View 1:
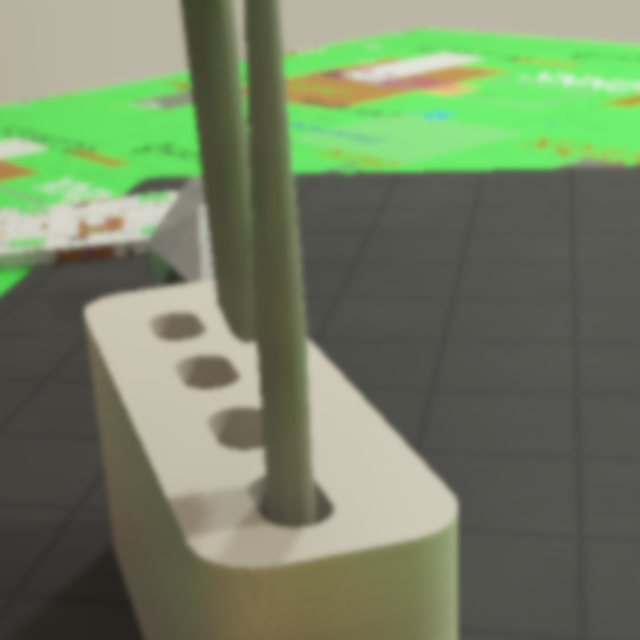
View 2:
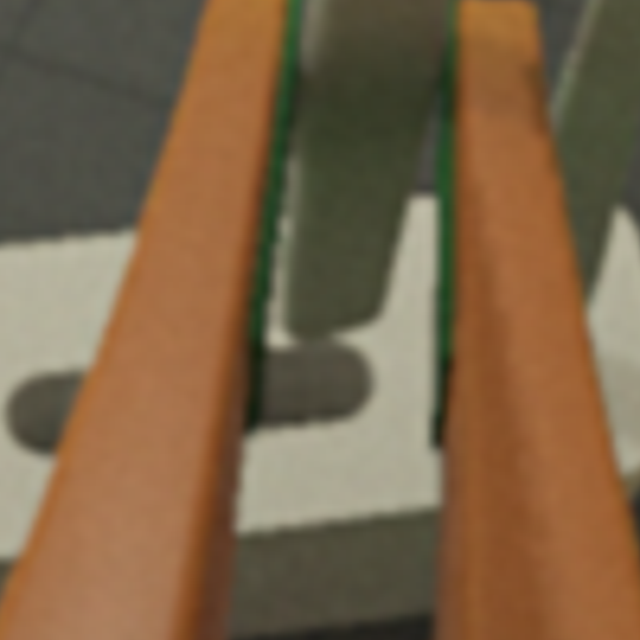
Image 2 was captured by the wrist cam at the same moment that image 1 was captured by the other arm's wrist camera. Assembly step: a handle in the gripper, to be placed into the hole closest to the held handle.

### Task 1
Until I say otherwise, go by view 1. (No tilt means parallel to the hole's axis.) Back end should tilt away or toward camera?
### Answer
away

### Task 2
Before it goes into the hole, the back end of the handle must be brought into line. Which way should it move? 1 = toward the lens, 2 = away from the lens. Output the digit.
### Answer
2

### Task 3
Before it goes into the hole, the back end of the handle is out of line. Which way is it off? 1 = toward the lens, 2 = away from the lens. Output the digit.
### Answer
1

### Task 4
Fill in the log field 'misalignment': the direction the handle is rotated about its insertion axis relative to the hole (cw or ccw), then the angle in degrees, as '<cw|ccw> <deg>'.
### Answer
ccw 6.8

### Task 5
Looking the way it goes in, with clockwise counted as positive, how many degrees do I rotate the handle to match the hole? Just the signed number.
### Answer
+6.8

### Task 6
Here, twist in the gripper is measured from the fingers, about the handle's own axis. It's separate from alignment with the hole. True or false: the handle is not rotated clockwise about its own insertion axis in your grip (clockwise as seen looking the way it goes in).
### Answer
True

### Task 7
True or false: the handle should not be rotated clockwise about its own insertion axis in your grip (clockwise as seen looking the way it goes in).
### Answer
False

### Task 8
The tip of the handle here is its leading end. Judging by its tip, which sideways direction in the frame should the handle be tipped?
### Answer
Left

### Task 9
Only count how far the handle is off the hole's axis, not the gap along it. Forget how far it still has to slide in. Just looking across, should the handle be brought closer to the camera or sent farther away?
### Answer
farther away

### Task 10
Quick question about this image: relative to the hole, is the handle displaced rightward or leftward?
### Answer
It's displaced rightward.

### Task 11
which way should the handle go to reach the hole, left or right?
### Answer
left

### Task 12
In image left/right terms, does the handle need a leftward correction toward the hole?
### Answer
Yes
